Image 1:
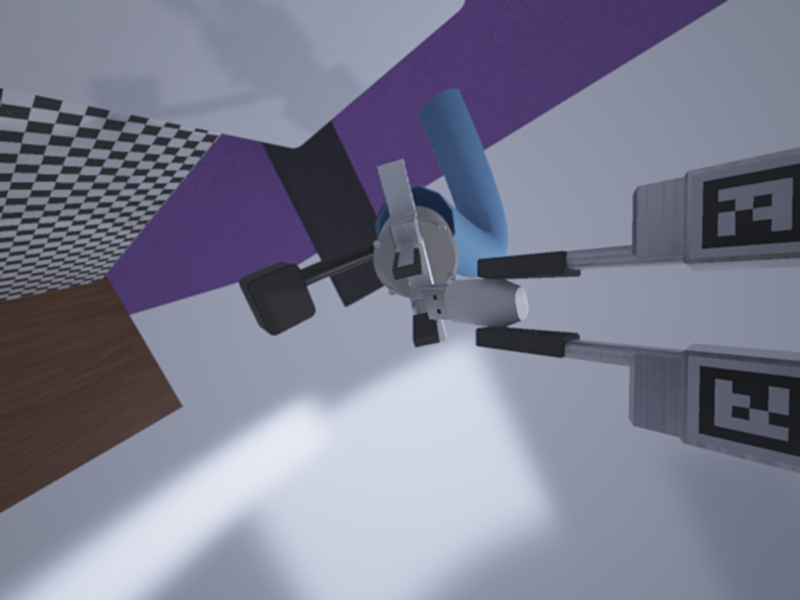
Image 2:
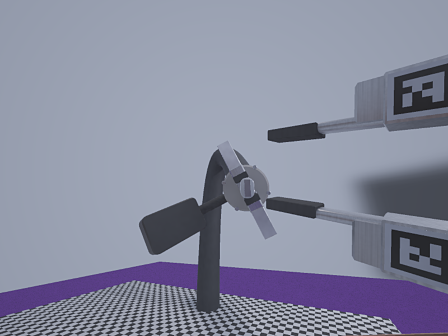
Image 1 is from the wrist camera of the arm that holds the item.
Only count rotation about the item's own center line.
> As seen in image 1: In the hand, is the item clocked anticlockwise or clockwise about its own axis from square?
Anticlockwise
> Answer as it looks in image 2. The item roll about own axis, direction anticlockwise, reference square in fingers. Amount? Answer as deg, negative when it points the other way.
-25
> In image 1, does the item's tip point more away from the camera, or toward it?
Away
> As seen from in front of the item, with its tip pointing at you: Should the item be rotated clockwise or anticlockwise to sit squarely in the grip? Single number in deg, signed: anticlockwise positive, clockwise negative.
25
